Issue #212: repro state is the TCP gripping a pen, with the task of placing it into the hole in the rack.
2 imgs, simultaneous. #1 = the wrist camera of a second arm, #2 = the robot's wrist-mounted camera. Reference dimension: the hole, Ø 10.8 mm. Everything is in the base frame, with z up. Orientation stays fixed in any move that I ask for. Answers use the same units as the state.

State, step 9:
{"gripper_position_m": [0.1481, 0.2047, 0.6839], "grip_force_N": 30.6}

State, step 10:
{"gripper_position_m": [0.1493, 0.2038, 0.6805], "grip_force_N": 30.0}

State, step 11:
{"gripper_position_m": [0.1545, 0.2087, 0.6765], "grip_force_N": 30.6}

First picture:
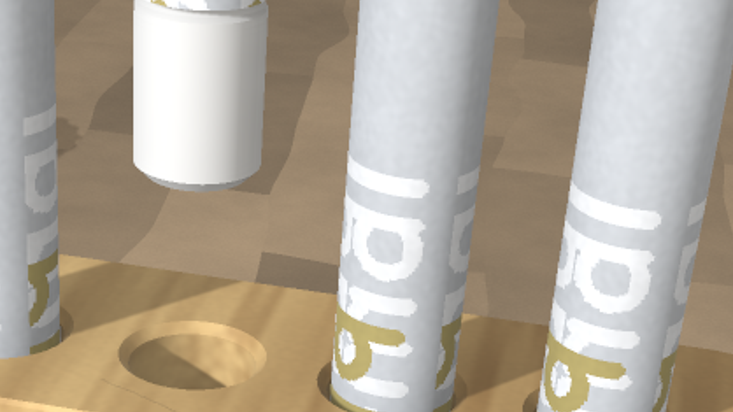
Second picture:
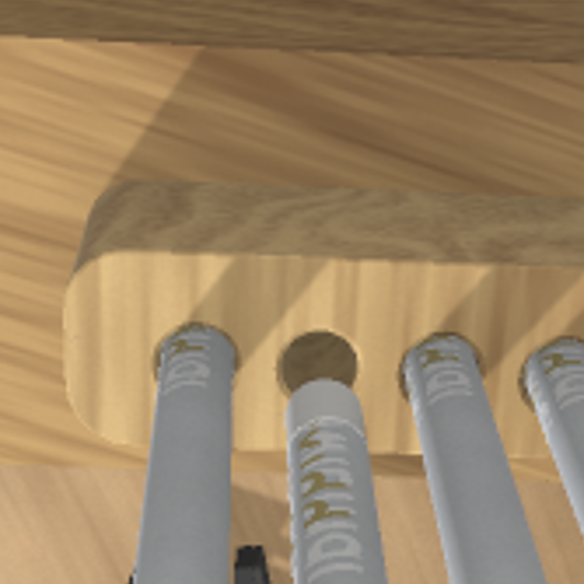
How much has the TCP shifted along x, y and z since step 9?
[0.0064, 0.0040, -0.0074]

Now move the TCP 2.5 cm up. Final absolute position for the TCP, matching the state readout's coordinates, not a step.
[0.1545, 0.2087, 0.7015]
